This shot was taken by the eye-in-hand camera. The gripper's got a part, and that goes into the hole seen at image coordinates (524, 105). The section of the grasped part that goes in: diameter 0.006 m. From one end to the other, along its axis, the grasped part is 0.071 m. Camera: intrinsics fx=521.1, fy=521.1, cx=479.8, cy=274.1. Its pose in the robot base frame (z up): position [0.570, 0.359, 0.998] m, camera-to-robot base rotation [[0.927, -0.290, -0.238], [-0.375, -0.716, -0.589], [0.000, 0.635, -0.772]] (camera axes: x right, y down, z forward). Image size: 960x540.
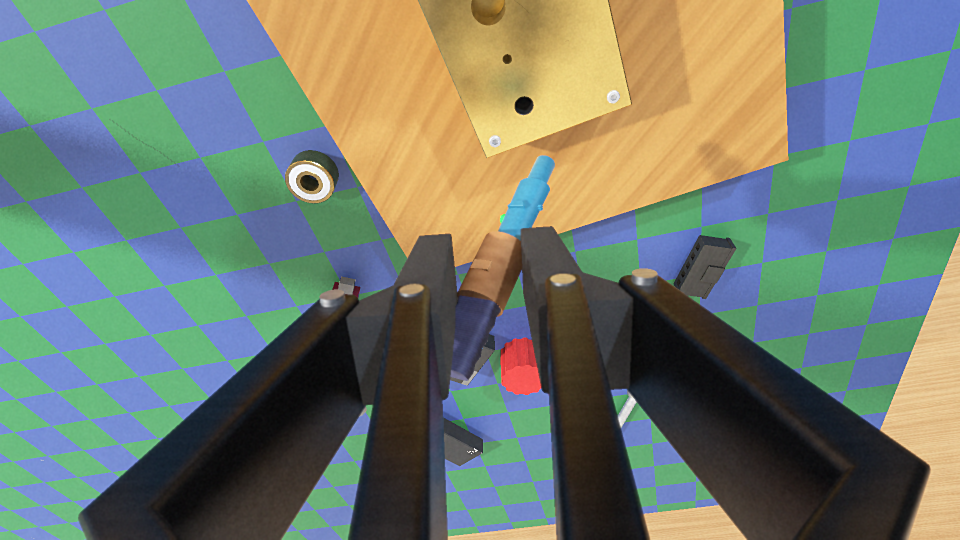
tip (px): [545, 162]
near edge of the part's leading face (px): [543, 154]
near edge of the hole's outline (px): [522, 97]
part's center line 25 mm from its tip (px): [515, 226]
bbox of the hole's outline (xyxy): [514, 96, 533, 114]
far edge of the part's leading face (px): [548, 169]
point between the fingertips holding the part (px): [488, 265]
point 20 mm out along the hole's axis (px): [528, 130]
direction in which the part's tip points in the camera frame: [0.39, -0.82, 0.43]
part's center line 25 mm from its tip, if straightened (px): [555, 206]
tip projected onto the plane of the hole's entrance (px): [537, 119]

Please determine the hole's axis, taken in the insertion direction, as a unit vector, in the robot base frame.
[0.00, 0.00, -1.00]

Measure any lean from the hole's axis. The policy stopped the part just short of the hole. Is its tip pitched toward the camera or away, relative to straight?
Its tip is pitched toward the camera.

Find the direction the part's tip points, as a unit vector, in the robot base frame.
[0.50, 0.19, -0.85]

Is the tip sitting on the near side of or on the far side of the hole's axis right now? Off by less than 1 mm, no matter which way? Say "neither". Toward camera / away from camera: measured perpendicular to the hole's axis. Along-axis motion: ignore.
far side

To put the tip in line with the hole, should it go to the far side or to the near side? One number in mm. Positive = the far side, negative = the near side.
-6.0

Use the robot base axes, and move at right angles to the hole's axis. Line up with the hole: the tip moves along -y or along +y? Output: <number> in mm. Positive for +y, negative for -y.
6.5

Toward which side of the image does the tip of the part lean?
Right

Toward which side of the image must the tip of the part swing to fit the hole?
Left

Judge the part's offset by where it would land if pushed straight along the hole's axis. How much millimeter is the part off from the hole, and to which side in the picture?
3.5 mm to the right

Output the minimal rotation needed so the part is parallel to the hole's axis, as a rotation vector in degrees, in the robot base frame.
[-11, 30, 0]
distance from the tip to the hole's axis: 7.0 mm
